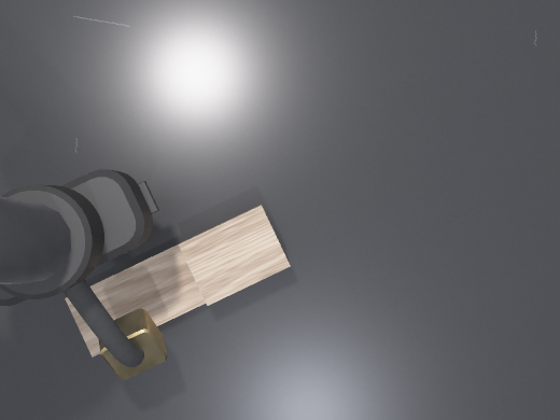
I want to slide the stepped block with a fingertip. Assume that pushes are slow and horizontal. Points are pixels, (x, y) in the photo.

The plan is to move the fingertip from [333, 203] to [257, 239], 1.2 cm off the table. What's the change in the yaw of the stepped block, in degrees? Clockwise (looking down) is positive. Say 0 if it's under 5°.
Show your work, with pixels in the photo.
In the photo, it goes mostly left.
The center of mass is at [199, 269].
The push's line passes through the center of mass.
Pushing left, through the center of mass, slides it with almost no turn.
Answer: 0
